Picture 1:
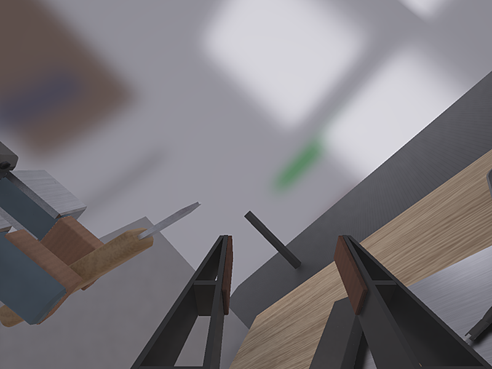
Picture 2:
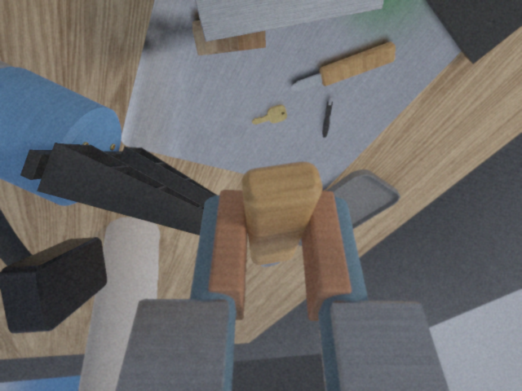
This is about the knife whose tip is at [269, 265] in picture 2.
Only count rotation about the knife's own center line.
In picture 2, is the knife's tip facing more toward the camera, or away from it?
Away
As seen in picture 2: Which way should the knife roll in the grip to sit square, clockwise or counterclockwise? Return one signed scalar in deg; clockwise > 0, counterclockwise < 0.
10
